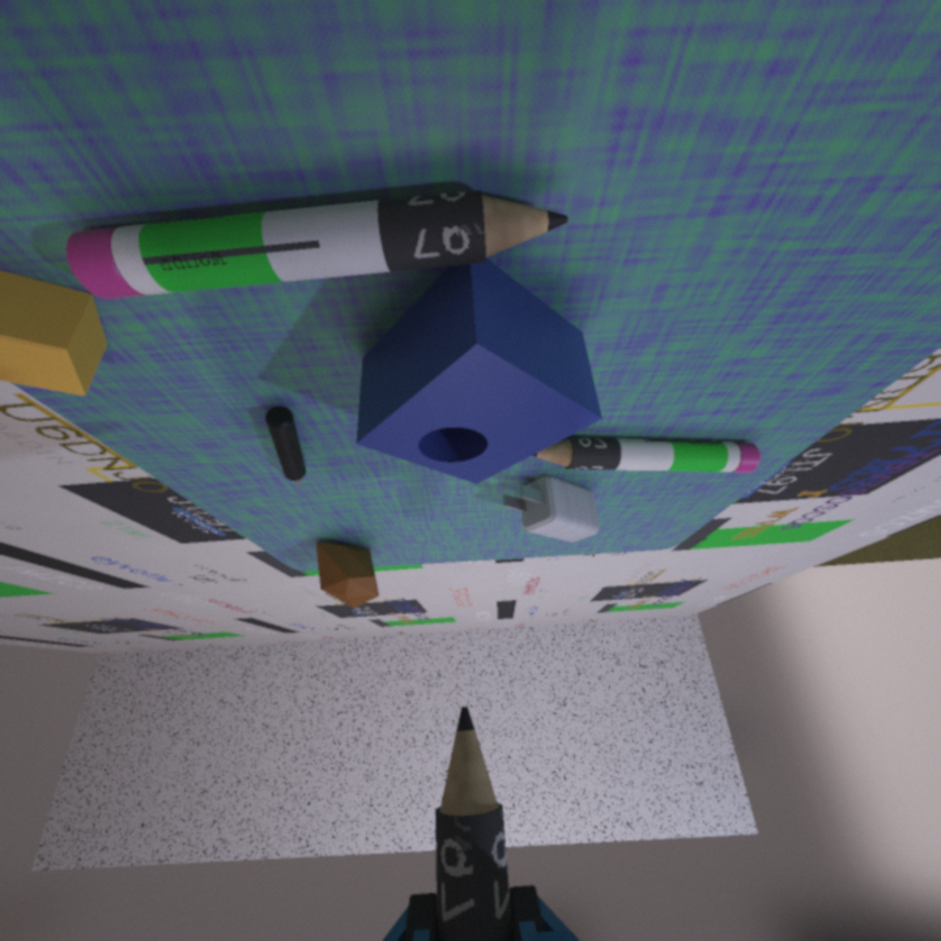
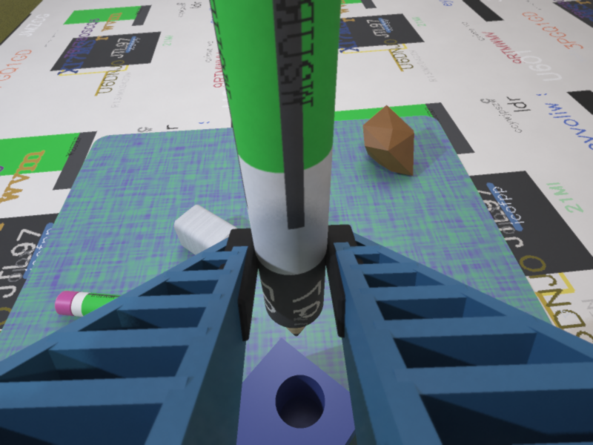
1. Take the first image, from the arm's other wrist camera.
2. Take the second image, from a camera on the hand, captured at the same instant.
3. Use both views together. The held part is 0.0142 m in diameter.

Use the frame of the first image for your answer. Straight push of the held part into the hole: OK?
Yes. It's lined up and straight, so guide it straight in.

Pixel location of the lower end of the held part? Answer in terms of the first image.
(464, 706)

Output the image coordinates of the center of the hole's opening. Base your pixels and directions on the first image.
(453, 445)

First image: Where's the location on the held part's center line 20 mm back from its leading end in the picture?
(469, 816)

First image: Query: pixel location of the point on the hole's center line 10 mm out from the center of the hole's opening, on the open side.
(454, 475)

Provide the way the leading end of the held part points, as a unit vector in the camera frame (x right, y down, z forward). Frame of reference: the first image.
[-0.06, -0.89, 0.45]

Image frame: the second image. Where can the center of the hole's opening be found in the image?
(300, 400)

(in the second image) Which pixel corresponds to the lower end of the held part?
(296, 333)

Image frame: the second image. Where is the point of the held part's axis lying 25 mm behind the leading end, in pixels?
(293, 286)

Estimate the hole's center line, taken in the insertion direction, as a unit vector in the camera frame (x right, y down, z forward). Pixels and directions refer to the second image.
[0.04, 0.66, 0.75]

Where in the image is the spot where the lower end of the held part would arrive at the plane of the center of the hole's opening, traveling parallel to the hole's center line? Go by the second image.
(300, 405)

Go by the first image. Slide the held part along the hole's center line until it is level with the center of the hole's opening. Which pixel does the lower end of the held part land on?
(453, 442)
